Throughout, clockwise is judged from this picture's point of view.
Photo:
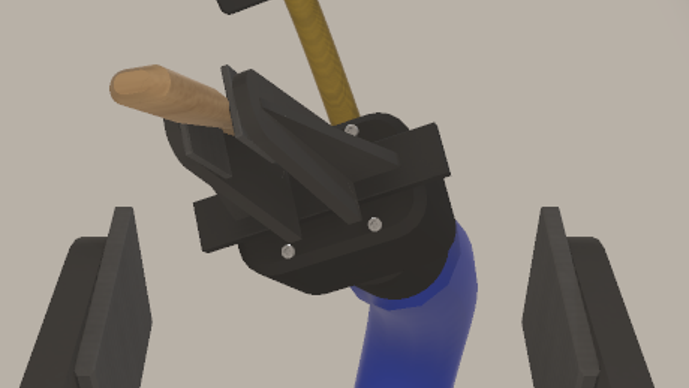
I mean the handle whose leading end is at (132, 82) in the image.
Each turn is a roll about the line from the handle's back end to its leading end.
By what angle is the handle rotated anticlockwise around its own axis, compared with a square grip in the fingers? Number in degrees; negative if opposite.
-11

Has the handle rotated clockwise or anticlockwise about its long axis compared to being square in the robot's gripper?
clockwise
